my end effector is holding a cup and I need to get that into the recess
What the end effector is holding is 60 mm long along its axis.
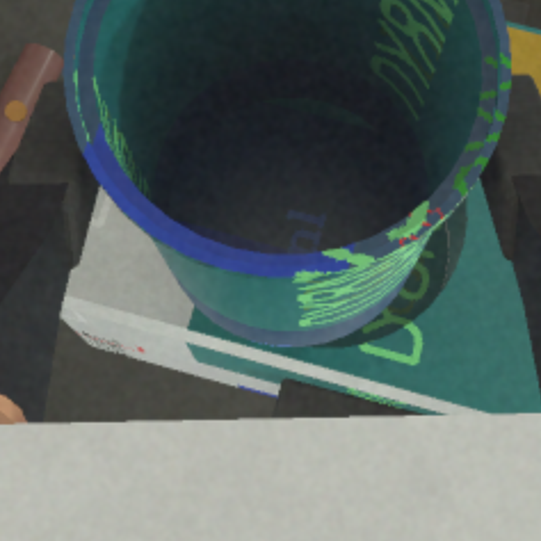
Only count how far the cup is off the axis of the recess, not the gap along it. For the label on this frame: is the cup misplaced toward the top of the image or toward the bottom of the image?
Bottom
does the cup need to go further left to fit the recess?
no
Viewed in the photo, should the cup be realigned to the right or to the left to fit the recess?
Right
